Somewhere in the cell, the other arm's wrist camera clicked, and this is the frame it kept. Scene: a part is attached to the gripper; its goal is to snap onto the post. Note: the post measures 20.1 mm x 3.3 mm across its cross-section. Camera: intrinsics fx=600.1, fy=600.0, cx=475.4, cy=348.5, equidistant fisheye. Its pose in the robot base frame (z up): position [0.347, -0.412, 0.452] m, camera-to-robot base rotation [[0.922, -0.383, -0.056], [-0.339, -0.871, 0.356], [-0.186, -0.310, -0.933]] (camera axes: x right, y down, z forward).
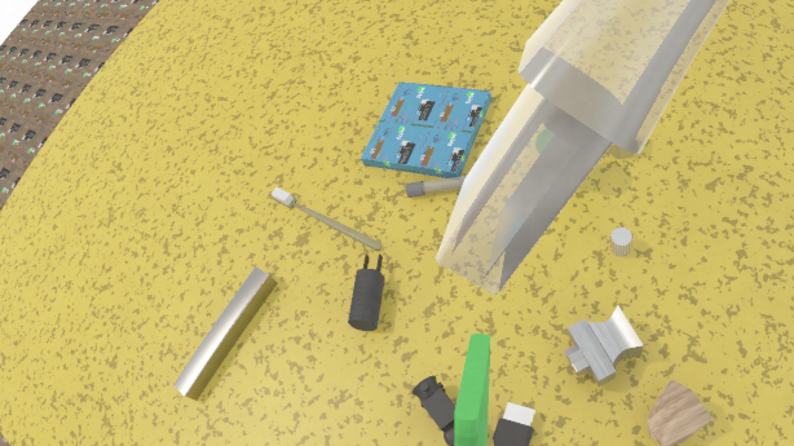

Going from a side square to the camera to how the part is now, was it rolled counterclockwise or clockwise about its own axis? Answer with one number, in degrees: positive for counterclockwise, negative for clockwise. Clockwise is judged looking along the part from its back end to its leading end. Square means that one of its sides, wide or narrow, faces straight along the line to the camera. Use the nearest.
9
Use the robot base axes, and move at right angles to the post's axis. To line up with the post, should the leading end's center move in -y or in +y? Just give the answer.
-y
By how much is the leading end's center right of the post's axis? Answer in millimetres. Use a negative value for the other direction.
0
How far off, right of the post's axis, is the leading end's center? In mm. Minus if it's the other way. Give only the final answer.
0
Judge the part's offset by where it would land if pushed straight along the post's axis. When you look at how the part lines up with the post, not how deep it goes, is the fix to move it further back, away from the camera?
No
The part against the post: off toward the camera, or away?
away
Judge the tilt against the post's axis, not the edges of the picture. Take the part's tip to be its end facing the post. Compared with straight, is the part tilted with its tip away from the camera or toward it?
It's tilted with its tip away from the camera.
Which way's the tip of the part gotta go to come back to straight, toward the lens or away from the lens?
Toward
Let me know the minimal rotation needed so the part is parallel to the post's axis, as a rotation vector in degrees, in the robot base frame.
[-10, -22, 17]
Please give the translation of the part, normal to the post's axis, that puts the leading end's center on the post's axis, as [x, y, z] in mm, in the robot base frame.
[-0.9, -2.2, 1.7]
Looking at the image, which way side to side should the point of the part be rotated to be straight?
Right
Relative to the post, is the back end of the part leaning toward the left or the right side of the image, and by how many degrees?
Toward the right side, 30 degrees
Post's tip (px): x=473, y=373
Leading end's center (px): x=478, y=231
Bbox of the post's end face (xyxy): [454, 333, 490, 419]
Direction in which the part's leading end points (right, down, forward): [-0.50, 0.64, 0.58]
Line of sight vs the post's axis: 50 degrees
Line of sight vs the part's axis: 64 degrees
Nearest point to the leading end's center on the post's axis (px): x=475, y=240
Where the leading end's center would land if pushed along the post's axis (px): x=476, y=361
